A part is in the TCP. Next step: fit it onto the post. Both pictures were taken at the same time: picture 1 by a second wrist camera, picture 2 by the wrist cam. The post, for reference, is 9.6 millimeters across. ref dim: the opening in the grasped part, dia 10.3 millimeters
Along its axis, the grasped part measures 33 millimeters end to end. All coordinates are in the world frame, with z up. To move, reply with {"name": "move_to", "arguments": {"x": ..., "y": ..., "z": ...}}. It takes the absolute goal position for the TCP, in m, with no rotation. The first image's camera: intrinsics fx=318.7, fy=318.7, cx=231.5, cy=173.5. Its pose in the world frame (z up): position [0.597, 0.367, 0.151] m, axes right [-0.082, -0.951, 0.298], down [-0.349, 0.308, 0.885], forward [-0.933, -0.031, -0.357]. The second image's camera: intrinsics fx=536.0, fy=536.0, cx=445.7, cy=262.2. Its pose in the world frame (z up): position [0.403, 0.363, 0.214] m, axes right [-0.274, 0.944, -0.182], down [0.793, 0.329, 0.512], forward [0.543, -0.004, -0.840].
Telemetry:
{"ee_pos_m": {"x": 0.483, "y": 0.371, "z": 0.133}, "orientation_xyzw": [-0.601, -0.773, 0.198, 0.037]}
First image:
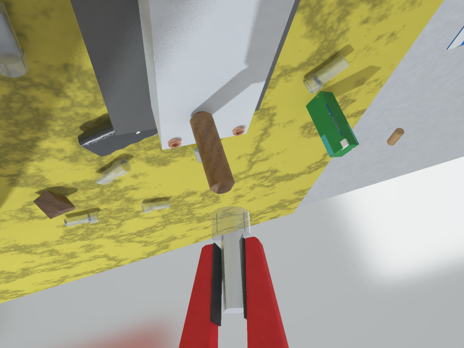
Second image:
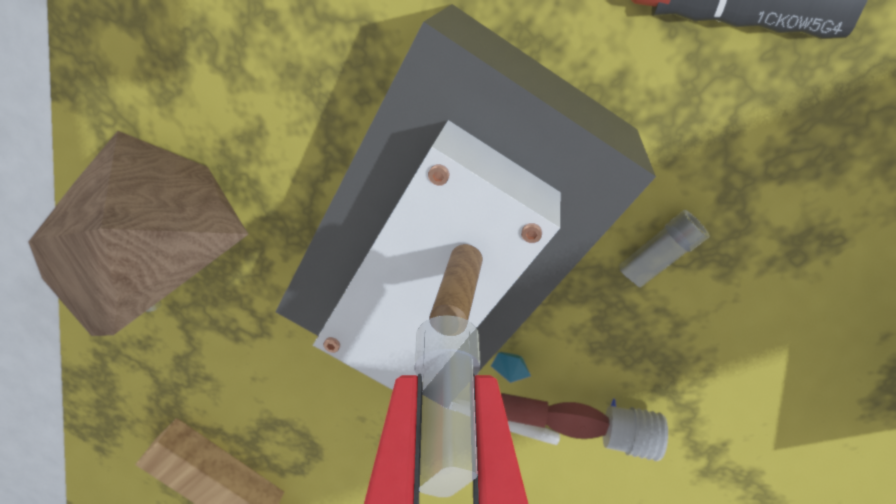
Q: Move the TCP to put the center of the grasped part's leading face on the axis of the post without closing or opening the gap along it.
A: {"name": "move_to", "arguments": {"x": 0.487, "y": 0.371, "z": 0.133}}
